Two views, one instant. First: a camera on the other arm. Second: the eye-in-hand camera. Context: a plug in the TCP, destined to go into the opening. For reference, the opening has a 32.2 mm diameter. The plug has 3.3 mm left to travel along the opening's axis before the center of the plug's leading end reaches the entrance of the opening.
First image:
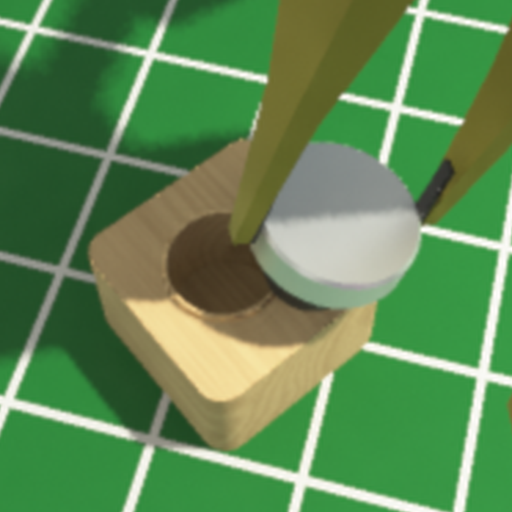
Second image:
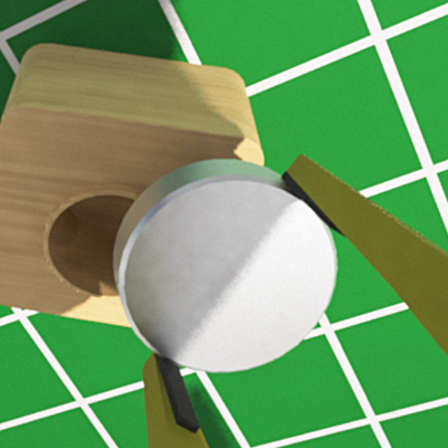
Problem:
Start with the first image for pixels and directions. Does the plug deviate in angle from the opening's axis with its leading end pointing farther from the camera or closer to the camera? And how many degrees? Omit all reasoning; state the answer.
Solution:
Closer, 3°
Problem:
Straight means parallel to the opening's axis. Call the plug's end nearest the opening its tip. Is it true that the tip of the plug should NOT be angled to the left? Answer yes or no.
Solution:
yes
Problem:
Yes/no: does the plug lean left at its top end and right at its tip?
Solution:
no
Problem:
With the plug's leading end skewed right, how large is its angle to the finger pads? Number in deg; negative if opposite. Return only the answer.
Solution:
0
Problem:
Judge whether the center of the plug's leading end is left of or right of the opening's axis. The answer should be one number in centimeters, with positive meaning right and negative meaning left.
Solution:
+2.31
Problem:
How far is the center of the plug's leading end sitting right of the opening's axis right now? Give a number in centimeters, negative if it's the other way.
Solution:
+2.31
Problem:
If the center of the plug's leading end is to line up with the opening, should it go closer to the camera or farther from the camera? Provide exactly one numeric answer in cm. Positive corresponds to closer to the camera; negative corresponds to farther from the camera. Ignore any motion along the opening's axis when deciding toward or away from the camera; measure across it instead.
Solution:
-0.52
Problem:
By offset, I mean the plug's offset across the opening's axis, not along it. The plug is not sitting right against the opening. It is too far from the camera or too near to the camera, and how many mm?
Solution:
Too near to the camera, by 5.2 mm.
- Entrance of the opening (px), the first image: (223, 261)
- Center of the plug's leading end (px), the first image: (306, 272)
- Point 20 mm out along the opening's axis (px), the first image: (221, 226)
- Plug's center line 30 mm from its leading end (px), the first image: (338, 213)
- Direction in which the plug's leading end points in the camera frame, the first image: [-0.26, 0.57, 0.78]
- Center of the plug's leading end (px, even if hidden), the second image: (195, 220)
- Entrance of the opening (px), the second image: (110, 247)
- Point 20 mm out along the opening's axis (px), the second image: (106, 299)
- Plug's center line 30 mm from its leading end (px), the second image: (227, 276)
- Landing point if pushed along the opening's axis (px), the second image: (194, 212)
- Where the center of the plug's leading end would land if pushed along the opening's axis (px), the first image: (305, 278)
